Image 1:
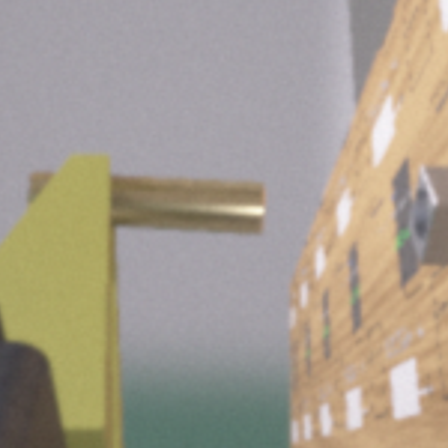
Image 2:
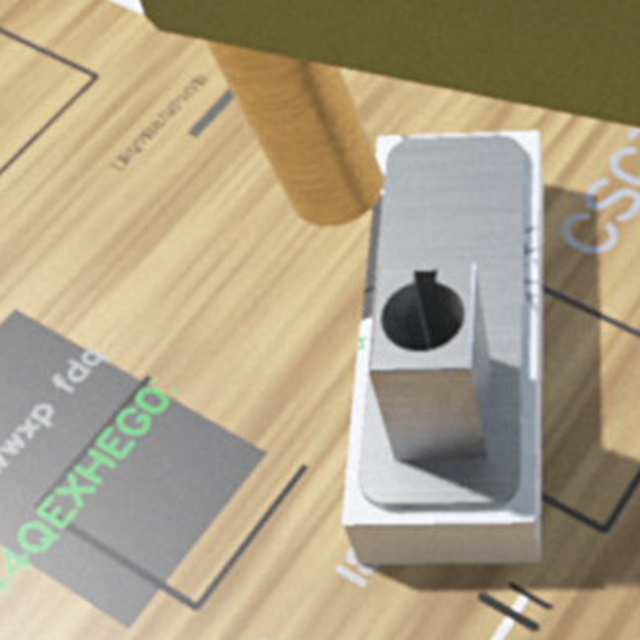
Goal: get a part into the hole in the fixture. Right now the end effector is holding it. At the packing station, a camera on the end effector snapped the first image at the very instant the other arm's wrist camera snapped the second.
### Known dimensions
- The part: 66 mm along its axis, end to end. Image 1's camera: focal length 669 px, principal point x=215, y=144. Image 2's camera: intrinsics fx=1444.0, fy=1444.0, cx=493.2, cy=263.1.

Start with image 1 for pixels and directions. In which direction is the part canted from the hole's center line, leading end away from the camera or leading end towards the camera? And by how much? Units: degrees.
towards, 6°

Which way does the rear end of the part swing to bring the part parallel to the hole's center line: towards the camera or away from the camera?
towards

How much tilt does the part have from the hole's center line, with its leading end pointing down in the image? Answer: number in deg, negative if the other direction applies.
1

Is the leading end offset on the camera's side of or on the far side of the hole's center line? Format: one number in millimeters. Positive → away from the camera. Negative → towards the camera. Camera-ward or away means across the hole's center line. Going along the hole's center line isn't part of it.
8.5
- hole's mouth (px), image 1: x=420, y=215
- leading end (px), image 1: x=263, y=211
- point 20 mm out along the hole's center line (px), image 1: x=344, y=213
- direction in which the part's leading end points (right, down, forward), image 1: [0.99, 0.04, -0.13]
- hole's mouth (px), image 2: x=422, y=315
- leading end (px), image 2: x=336, y=186
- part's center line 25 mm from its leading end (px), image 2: x=281, y=69
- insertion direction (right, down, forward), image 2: [0.08, 0.58, 0.81]
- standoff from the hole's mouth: 41.0 mm
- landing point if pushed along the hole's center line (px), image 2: x=380, y=345
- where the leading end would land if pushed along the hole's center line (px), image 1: x=411, y=214

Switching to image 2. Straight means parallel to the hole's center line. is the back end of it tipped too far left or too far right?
left

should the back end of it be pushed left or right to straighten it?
right

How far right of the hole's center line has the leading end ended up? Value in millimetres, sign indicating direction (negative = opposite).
-7.7
